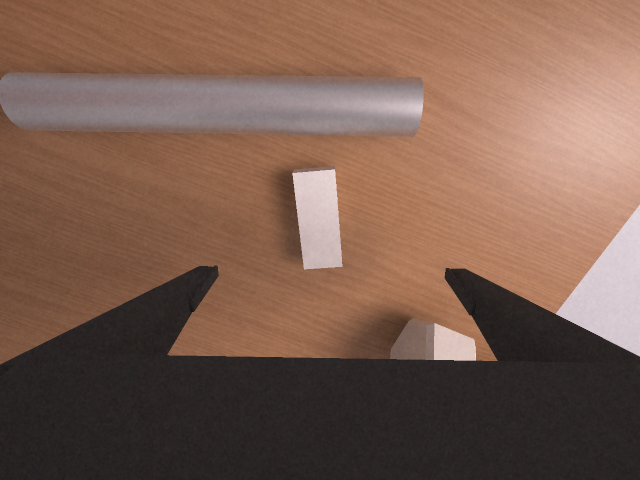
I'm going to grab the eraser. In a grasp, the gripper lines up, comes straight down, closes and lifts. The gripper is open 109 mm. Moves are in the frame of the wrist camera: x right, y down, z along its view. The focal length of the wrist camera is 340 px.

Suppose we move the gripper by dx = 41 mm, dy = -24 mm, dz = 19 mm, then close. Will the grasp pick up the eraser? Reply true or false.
false

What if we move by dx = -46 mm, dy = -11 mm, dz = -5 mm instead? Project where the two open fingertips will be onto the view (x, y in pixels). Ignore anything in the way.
(117, 247) and (349, 249)
